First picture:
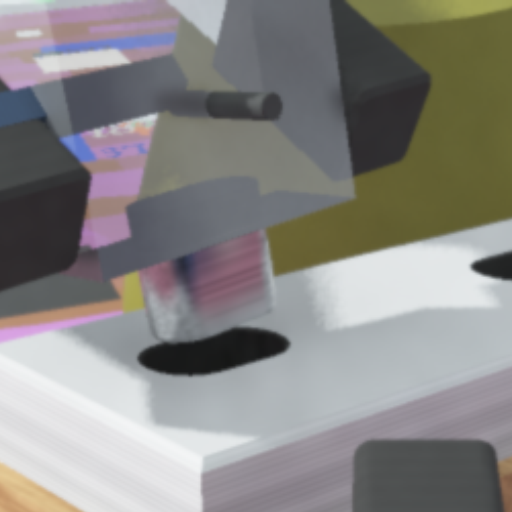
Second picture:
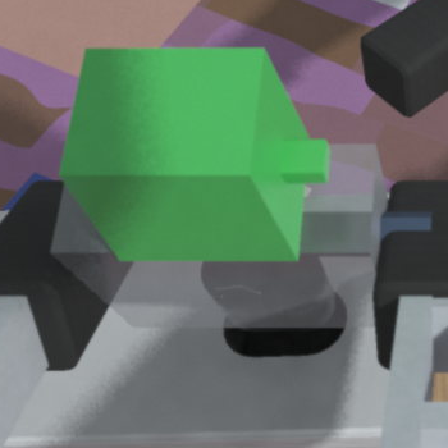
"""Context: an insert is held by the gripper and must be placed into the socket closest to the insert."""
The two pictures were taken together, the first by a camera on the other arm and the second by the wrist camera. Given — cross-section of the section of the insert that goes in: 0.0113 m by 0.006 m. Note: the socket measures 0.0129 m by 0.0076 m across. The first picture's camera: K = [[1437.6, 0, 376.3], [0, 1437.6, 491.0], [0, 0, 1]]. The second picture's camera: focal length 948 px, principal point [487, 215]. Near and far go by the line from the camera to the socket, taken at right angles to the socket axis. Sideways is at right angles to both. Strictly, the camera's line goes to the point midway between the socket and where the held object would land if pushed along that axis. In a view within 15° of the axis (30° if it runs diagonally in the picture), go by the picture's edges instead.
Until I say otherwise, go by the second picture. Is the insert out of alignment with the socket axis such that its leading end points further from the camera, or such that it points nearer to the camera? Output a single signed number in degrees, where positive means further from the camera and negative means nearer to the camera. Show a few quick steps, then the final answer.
Leading end at [282, 304]
30 mm back along its center line: [203, 174]
If it were straight, that would be at [175, 129]
The difference has a component of 49.7 px nearer to the camera
At about 9.87 px/mm, that's 49.7 / 9.87 = 5.0 mm
Its tail end leans asin(5.0 / 30) = 10° that way, so its leading end points further from the camera
=> 10
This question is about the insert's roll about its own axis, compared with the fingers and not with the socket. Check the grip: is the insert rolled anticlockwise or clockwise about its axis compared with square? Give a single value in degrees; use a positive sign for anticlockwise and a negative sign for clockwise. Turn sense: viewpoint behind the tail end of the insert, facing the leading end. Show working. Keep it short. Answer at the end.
Across its leading end, its midline runs from [231, 304] to [333, 304]
Square in the fingers, that would run from [231, 304] to [333, 304]
So it's rolled about 0°
=> 0
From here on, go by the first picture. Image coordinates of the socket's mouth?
[215, 350]
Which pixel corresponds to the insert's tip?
[215, 321]
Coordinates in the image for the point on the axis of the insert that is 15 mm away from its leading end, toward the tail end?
[181, 131]
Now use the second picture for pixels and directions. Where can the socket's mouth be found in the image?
[284, 321]
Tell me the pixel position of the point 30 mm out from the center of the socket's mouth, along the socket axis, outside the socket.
[182, 155]
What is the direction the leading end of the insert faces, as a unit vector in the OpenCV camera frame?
[0.00, 0.41, 0.91]
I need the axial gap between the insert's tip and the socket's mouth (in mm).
2.7
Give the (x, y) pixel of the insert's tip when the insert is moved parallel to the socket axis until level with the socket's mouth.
[289, 316]
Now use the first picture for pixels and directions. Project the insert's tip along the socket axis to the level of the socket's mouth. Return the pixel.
[215, 353]
